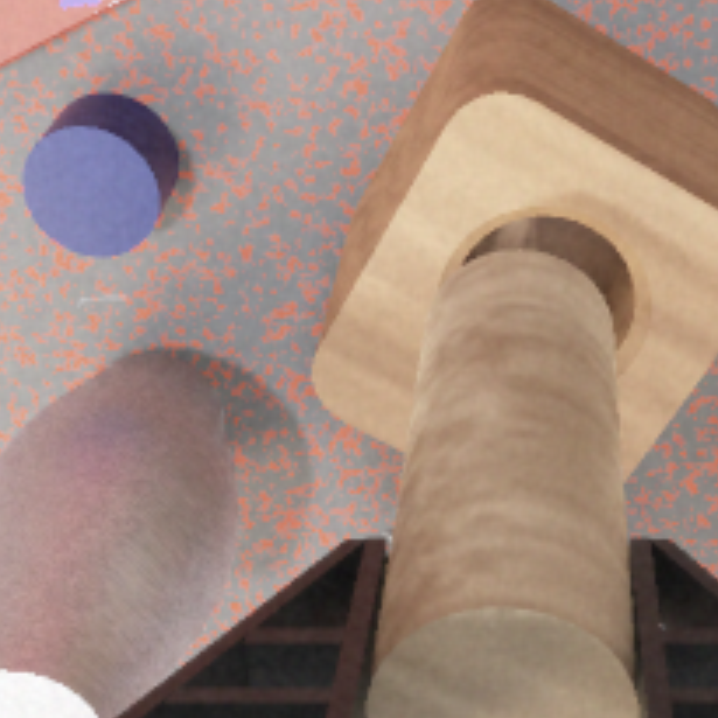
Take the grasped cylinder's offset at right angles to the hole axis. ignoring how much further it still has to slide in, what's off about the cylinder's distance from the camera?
it's too close
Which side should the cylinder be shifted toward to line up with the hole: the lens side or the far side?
the far side
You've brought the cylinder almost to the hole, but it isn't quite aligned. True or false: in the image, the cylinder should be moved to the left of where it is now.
False
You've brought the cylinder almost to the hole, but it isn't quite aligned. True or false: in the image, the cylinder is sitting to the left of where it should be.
True
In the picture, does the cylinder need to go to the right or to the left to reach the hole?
It needs to go to the right.
